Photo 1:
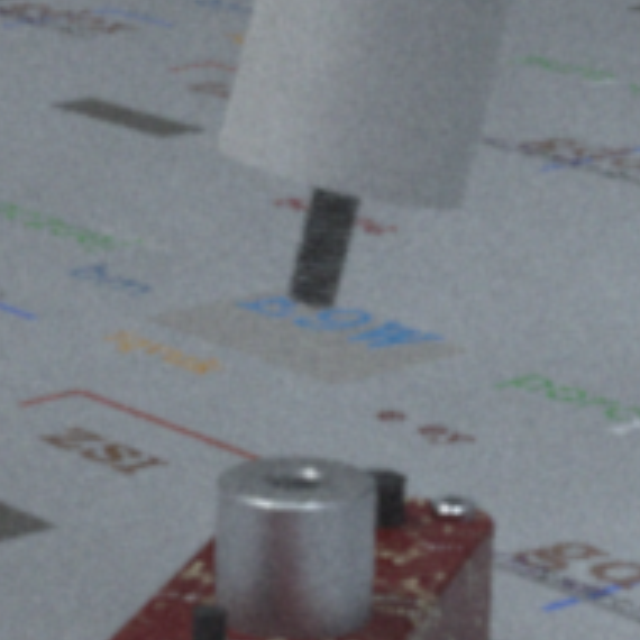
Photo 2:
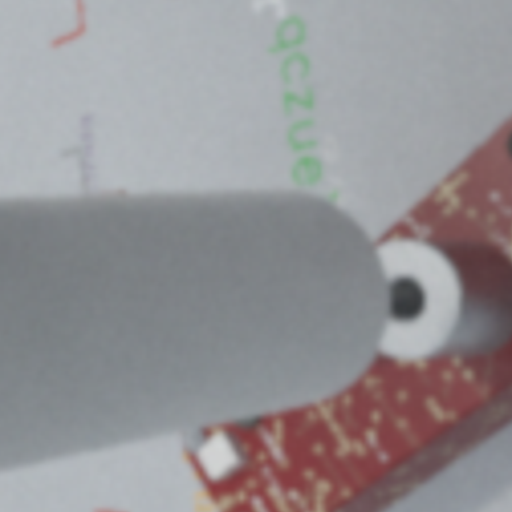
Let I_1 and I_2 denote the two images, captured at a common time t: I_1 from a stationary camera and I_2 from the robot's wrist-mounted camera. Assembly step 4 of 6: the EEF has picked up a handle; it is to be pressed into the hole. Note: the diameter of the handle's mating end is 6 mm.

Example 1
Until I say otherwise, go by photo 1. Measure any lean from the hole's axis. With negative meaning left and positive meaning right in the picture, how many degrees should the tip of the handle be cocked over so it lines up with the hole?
12°
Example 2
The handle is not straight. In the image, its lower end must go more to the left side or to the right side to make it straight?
right
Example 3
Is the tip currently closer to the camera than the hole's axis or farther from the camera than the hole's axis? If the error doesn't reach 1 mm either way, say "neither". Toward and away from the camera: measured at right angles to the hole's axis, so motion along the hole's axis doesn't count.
Farther
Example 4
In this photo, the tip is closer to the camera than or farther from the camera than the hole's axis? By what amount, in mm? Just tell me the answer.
Farther, 2 mm
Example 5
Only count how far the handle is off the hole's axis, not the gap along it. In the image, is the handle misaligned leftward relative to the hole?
No
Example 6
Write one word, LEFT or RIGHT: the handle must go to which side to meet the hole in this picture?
LEFT
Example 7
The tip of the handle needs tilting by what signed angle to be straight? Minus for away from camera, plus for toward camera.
-6°
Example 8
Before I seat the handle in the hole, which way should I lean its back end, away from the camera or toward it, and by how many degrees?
Toward the camera, by 6 degrees.
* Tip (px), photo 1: [309, 303]
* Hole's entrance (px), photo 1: [296, 479]
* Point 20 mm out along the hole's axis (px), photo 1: [300, 309]
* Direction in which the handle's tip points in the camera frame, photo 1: [-0.23, 0.95, 0.21]
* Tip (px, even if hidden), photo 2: [327, 290]
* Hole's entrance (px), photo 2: [403, 299]
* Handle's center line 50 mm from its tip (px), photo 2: [125, 315]
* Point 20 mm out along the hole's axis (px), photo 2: [313, 300]
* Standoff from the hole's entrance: 20 mm
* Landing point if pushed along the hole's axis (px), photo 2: [416, 289]
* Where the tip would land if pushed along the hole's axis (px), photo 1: [305, 473]
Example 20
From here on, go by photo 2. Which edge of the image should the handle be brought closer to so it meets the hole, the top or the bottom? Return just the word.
bottom
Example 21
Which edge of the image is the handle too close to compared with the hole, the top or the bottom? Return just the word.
top
